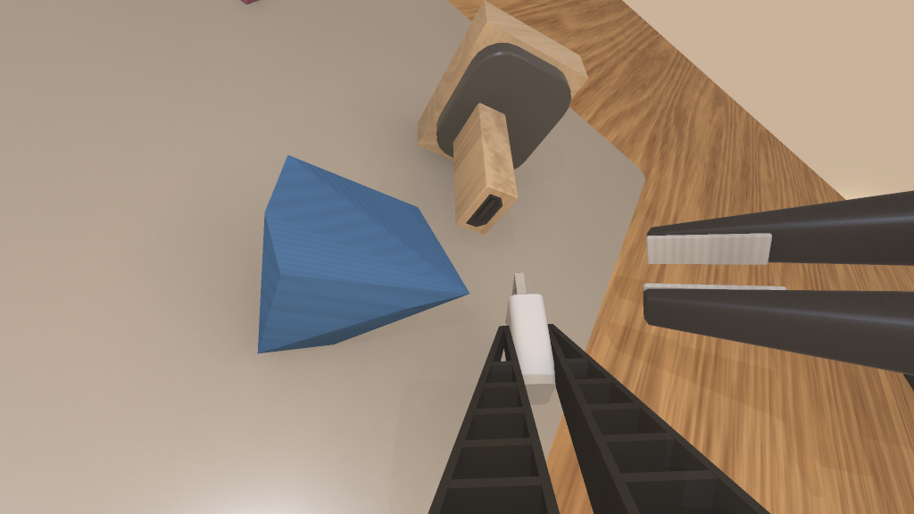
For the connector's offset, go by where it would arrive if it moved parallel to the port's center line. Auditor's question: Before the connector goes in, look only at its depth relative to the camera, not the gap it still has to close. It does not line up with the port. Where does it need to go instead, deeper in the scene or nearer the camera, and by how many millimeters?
Nearer the camera, 9.8 mm

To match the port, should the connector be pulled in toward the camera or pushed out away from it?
Pulled in

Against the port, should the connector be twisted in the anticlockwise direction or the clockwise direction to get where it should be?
clockwise

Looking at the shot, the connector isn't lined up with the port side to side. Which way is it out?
Right

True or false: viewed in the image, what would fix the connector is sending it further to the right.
False

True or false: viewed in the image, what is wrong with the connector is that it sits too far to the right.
True
